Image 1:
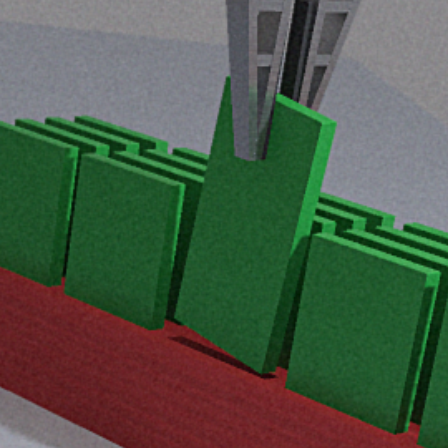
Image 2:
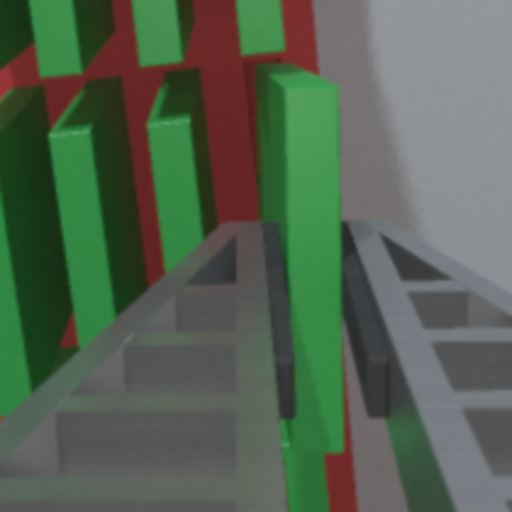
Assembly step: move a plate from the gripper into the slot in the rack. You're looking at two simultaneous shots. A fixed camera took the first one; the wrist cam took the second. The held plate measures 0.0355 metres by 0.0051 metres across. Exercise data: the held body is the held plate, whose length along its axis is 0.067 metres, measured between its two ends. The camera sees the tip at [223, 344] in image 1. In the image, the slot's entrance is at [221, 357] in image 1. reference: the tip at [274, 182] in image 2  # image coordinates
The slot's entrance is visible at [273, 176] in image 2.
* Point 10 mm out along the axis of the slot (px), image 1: [227, 320]
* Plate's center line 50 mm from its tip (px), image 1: [265, 162]
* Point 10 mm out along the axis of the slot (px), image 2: [275, 193]
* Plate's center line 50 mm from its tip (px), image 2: [301, 243]
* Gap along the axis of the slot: 3.4 mm
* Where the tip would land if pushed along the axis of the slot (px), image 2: [273, 177]
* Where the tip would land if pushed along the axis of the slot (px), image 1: [221, 357]
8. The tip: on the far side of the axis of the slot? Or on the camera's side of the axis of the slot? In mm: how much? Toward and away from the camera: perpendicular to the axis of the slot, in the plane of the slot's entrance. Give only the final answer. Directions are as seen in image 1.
0.0 mm
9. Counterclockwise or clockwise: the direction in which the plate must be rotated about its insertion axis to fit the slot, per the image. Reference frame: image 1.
counterclockwise
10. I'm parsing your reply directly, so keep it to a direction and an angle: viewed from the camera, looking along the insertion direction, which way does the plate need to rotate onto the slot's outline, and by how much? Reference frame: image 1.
counterclockwise 5°
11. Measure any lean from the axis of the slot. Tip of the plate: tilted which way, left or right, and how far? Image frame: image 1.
3° to the left
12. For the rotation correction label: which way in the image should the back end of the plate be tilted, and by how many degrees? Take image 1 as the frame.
Left, 3°
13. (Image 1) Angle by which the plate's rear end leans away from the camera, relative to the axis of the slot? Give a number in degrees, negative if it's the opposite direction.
-6
